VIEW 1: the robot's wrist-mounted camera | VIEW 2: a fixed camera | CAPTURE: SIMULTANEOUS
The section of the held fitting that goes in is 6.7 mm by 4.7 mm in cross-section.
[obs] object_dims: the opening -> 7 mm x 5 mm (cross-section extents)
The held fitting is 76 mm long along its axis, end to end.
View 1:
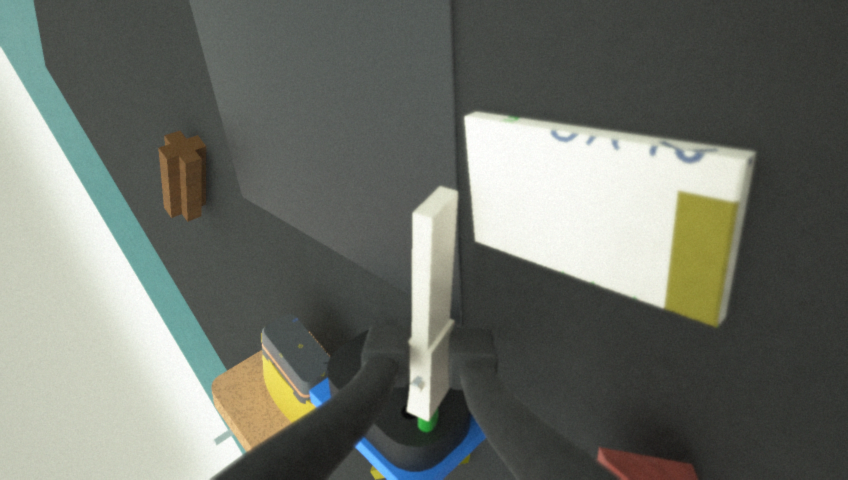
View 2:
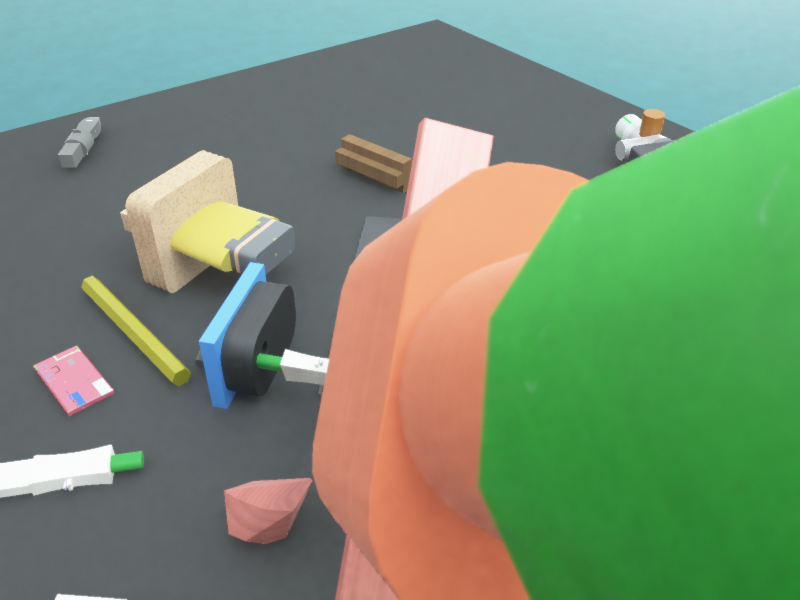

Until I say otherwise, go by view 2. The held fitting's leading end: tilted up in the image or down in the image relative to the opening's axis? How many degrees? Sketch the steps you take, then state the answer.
Leading end at [259, 360]
20 mm back along its center line: [308, 369]
If it were straight, that would be at [308, 369]
The difference has a component of 0.0 px down in the image
At about 2.65 px/mm, that's 0.0 / 2.65 = 0.0 mm
Its back end leans asin(0.0 / 20) = 0° that way
=> 0°
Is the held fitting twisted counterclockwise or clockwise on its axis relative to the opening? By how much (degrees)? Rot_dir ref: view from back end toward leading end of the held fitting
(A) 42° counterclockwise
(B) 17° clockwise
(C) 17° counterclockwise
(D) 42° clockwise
C
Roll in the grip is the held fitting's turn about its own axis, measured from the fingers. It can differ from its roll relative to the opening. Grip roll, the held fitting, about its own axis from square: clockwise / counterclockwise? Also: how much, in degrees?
clockwise, 26°
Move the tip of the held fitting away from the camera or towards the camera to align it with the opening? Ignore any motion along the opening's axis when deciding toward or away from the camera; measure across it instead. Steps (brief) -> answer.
View 2: leading end at [259, 360], opening at [264, 349]
View 1: leading end at [427, 422], opening at [412, 409]
Let g be the gap along the axis, d the offset away from view 2's camera, and s the offset downward in view 2
s ≈ 4.6 mm
In view 2 it looks -1.3 mm out along the axis: 0.94 g + 0.33 d = -1.3
In view 1 it looks -3.6 mm out along the axis: 0.59 g + 0.81 d - 0.02 s = -3.6
Solving: g = 0.2 mm, d = -4.5 mm
=> away
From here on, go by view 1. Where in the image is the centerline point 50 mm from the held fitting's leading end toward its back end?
[432, 294]
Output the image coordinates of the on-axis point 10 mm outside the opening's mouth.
[412, 388]
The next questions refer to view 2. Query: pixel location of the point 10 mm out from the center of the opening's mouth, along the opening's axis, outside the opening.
[289, 353]
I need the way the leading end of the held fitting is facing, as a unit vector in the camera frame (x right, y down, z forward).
[-0.97, -0.15, 0.17]
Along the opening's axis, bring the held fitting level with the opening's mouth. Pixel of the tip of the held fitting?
[258, 360]
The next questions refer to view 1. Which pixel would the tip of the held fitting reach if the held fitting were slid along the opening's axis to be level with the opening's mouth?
[427, 422]
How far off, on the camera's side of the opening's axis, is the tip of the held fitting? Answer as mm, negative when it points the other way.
+4.4
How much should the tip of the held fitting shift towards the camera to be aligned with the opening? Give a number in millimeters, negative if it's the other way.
-4.4
